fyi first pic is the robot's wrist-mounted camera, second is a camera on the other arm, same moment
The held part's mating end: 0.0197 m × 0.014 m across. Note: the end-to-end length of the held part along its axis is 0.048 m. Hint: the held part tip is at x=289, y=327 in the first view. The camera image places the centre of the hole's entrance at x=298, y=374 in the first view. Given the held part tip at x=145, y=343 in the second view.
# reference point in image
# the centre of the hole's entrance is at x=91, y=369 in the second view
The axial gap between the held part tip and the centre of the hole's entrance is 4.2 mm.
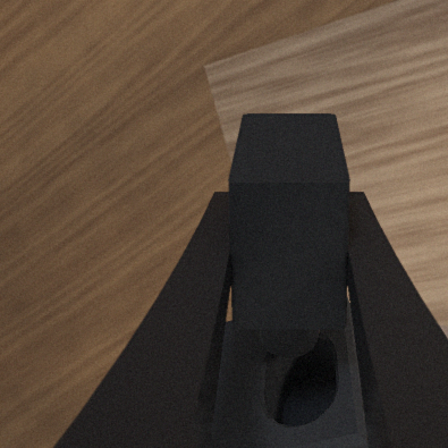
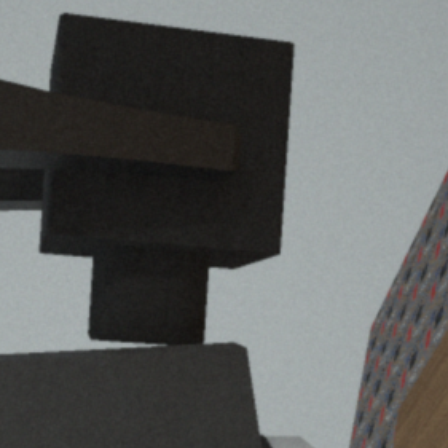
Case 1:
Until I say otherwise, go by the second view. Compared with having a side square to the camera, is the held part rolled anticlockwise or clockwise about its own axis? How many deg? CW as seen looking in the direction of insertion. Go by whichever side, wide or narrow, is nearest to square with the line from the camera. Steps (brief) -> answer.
Across its leading end, its midline runs from x=91, y=339 to x=198, y=347
Square to the camera, that would run from x=91, y=340 to x=200, y=346
So it's rolled about 11° anticlockwise
Final answer: Anticlockwise, 11°

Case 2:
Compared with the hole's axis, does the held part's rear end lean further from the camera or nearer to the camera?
Nearer

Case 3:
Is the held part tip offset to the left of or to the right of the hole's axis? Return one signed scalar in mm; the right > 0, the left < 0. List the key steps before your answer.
Leading end at x=145, y=343, hole at x=91, y=369
Gap along the axis ≈ 4.2 mm
Pushed straight in, it lands at x=148, y=367
Its miss has a component of 56.2 px to the right
Scale that way ≈ 6.05 px/mm
Offset = 56.2 / 6.05 = 9.3 mm
Final answer: 9.3

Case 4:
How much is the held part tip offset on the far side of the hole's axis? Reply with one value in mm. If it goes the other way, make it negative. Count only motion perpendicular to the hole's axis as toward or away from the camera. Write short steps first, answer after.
The second view: leading end at x=145, y=343, hole at x=91, y=369
The first view: leading end at x=289, y=327, hole at x=298, y=374
Let g be the gap along the axis, d the offset away from the second view's camera, and s the offset to the right in the second view
s ≈ 9.3 mm
In the second view it looks 3.5 mm out along the axis: 0.97 g - 0.24 d + 0.01 s = 3.5
In the first view it looks 2.0 mm across the axis (right is positive): -0.89 d + 0.46 s = 2.0
Solving: g = 4.1 mm, d = 2.6 mm
Final answer: 2.6

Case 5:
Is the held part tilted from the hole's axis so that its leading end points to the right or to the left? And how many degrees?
Left, 9°

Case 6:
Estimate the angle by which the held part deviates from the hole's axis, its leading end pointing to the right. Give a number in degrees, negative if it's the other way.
-9
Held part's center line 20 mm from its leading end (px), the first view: x=289, y=254
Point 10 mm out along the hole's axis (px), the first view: x=286, y=342
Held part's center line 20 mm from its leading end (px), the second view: x=153, y=224
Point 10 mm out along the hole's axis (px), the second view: x=86, y=311
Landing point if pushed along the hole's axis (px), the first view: x=294, y=340

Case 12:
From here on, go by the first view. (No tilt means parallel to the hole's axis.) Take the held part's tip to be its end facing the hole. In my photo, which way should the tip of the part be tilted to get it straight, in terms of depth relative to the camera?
Away from the camera
